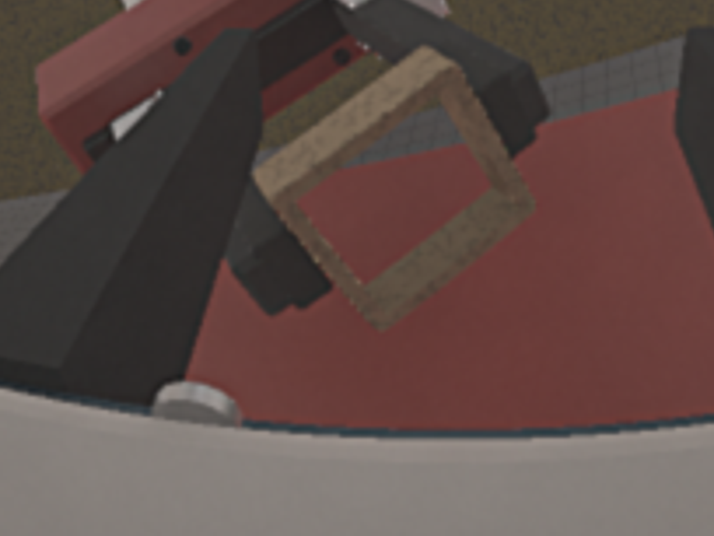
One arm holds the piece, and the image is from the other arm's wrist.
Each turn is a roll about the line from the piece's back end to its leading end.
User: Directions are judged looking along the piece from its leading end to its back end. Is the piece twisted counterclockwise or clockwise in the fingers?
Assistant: Counterclockwise
